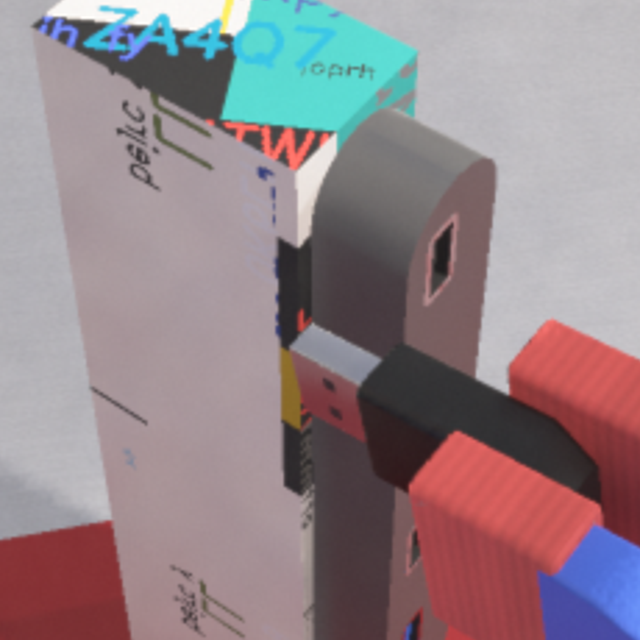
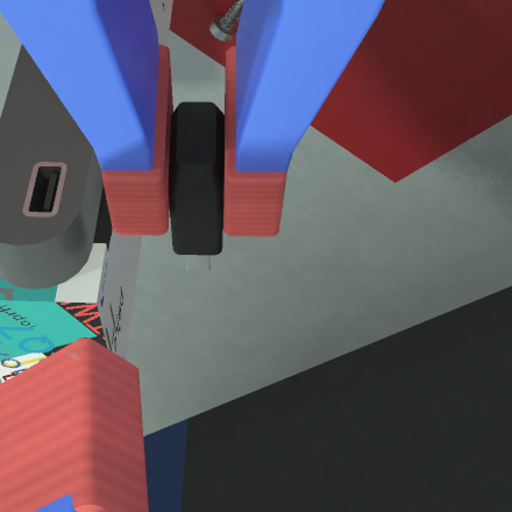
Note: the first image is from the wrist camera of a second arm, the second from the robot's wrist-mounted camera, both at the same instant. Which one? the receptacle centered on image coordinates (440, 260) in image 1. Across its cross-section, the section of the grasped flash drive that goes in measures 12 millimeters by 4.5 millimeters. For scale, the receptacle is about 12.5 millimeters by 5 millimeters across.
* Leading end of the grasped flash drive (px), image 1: (307, 366)
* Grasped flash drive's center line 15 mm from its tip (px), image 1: (406, 419)
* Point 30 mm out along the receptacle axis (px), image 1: (630, 364)
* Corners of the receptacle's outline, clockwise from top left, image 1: (453, 219), (448, 277), (428, 299), (432, 242)
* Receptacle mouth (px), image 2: (45, 188)
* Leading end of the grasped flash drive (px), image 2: (199, 243)
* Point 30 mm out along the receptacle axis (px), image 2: (17, 87)
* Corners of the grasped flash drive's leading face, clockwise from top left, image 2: (188, 216), (211, 216), (210, 271), (187, 270)
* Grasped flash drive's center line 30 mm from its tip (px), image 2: (197, 163)
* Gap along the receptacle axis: 2 mm
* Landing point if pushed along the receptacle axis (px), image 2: (199, 249)
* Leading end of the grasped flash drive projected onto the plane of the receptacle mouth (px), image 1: (292, 357)
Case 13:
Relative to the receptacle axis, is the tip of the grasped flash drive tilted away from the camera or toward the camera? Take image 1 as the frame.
Away
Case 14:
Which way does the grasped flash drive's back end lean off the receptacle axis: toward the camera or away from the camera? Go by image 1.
Toward
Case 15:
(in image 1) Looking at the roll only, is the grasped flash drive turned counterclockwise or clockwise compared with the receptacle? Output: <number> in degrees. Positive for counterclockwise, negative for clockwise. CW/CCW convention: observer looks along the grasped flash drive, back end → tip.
2
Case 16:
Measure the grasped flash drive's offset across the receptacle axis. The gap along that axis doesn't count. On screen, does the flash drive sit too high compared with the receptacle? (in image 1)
No
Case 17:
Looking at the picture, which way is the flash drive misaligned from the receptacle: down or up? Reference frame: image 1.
Down
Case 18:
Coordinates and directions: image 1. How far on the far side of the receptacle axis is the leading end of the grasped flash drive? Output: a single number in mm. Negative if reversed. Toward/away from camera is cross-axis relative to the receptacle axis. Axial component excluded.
-31
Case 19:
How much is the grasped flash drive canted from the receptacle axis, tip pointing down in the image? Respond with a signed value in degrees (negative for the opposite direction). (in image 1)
3
